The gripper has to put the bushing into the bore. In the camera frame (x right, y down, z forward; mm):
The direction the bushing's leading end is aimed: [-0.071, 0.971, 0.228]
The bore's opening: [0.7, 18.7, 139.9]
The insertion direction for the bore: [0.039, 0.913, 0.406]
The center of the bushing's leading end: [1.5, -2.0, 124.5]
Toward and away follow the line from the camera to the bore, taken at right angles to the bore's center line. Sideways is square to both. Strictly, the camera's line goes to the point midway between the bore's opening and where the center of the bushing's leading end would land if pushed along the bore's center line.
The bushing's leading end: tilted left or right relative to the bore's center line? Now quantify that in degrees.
Left, 6°
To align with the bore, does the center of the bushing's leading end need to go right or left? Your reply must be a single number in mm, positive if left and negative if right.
+2
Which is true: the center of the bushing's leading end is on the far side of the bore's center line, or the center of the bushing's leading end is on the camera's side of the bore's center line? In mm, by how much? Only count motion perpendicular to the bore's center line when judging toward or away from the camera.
Camera's side, 6 mm
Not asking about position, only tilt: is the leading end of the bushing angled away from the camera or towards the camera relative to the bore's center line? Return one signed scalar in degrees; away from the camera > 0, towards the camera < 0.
-11
